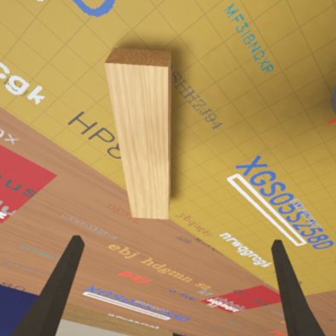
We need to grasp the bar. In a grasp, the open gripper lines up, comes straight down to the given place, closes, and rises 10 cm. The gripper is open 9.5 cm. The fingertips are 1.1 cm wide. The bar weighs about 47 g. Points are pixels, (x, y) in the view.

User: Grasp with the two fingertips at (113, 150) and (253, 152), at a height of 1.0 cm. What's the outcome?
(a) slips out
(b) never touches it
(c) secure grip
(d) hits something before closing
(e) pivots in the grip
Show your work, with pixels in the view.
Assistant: Way in: clear.
The fingers overlap it by 0.9 cm from their tips.
Width at the pads: 3.0 cm
Once gripped, the pads press on it head-on.
Weight: about 47 g
Center of mass: (147, 152), 0.2 cm horizontally from the middle of where it's gripped
The pads can hold that.
Answer: c
